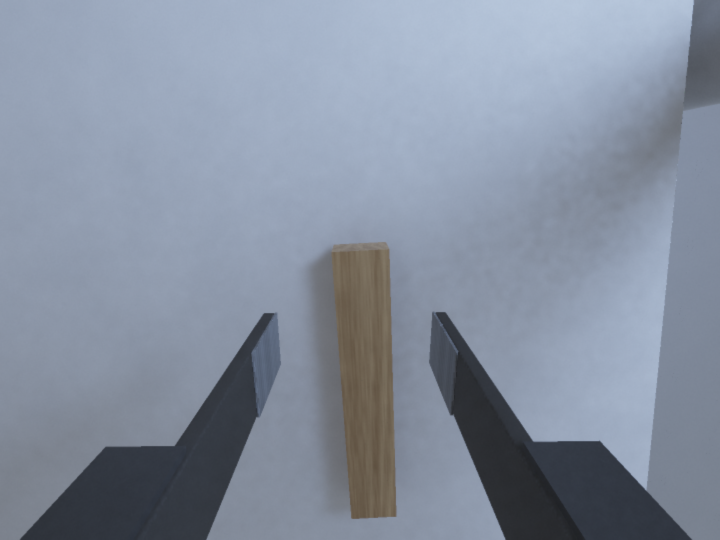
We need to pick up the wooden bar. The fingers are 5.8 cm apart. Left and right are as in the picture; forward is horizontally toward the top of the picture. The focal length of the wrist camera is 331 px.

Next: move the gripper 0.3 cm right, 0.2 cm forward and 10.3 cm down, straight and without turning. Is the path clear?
Yes
